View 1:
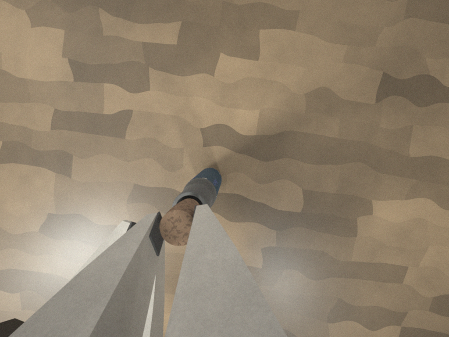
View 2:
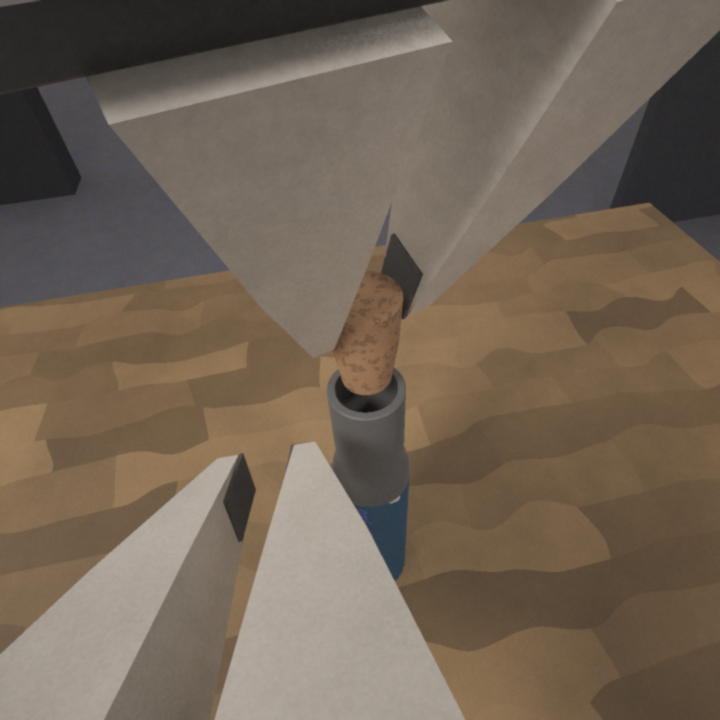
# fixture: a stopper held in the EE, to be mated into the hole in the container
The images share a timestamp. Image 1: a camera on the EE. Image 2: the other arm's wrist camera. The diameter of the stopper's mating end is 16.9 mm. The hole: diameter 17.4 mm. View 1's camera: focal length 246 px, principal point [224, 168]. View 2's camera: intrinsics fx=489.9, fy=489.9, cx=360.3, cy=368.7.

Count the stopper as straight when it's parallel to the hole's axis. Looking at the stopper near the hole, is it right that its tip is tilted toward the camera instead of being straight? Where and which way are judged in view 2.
No

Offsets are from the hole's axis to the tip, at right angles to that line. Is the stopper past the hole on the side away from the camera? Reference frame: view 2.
Yes

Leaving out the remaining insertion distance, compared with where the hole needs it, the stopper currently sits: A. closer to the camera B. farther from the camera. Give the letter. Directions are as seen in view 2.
B

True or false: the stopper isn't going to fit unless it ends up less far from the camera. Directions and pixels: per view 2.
True
